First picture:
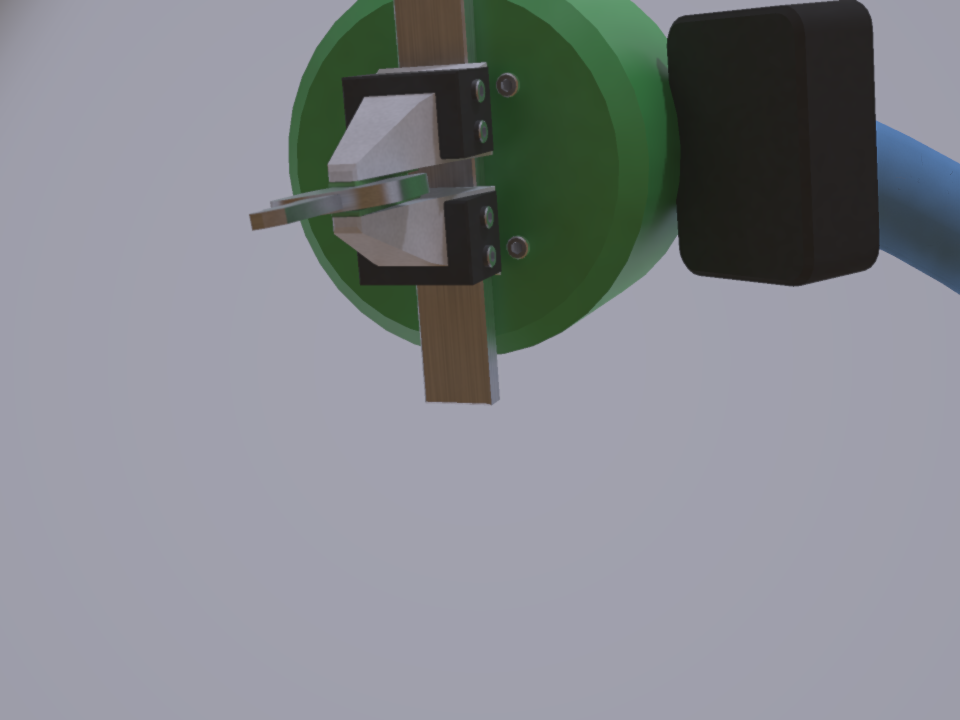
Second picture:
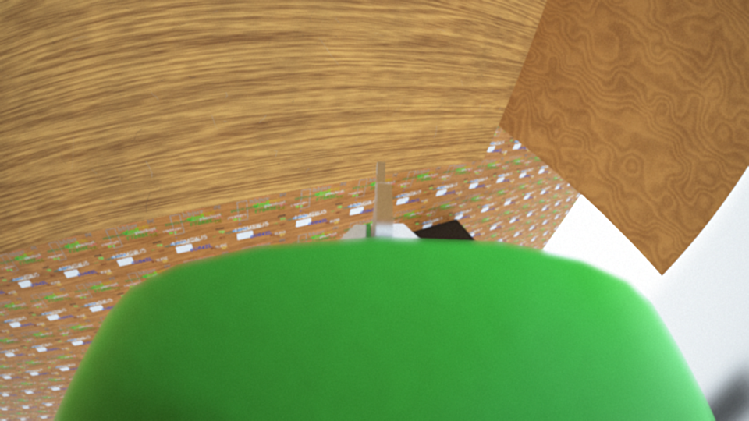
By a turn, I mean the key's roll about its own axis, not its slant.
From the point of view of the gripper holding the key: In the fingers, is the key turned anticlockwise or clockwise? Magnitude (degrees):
clockwise, 7°
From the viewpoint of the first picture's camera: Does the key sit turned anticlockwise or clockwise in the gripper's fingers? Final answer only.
anticlockwise
